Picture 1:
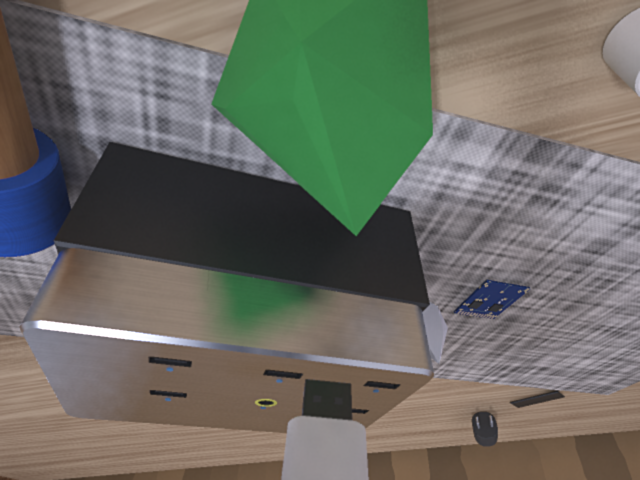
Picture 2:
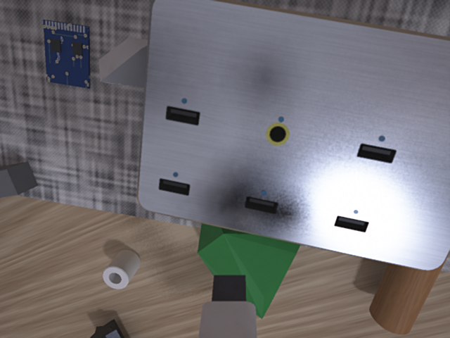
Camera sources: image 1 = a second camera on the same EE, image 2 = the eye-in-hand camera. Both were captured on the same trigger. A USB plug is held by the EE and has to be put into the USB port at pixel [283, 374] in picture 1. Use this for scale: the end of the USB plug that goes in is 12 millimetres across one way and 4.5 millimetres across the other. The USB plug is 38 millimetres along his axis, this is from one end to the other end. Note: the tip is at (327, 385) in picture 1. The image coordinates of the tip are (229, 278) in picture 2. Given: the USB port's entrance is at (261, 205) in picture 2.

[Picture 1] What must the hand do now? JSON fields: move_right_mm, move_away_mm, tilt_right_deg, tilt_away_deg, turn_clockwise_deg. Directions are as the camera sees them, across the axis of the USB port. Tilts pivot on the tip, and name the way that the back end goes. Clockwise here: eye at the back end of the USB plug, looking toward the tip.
{"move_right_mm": -12.9, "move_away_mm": 24.0, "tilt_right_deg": 3, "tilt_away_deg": 16, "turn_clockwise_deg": 12}
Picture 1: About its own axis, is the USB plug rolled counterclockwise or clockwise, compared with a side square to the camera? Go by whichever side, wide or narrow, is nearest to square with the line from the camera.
Clockwise
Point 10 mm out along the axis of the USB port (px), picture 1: (281, 405)
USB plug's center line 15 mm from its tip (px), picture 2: (228, 317)
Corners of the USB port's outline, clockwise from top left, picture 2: (246, 196), (278, 202), (275, 214), (244, 207)
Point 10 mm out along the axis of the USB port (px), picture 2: (261, 217)
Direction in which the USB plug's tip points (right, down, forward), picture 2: [0.03, -0.55, 0.83]
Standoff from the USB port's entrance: 13 mm
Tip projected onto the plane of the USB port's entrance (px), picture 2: (233, 258)
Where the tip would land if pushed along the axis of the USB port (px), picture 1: (326, 341)
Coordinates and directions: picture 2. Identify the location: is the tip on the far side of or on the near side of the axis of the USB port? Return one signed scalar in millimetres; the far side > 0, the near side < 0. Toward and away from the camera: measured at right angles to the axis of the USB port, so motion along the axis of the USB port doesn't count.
26
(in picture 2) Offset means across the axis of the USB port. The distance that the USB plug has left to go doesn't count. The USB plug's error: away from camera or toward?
Away from the camera.
